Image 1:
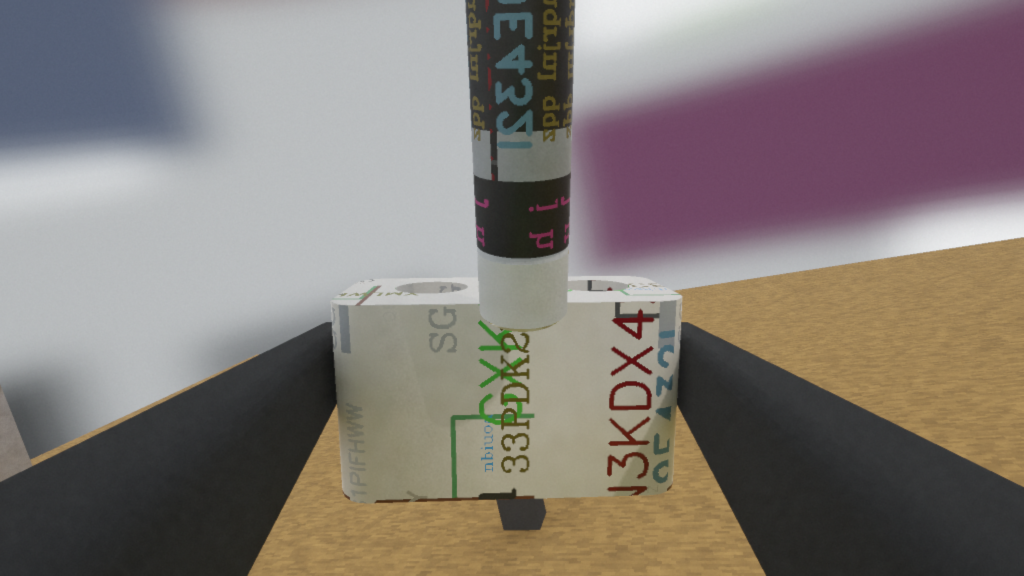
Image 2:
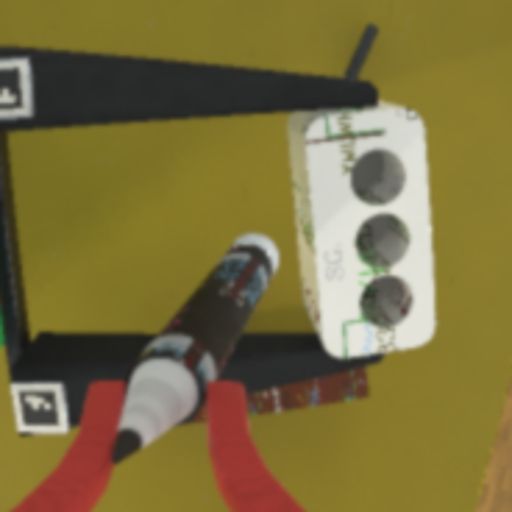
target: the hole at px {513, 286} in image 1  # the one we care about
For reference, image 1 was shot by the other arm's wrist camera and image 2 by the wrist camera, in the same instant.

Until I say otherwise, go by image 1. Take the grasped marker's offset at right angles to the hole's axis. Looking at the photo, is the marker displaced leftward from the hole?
No

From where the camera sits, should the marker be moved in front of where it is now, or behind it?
behind

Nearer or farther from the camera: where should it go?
farther

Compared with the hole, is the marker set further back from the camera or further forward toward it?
Further forward

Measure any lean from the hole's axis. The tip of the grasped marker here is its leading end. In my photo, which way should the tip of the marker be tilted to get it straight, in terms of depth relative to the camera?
Toward the camera
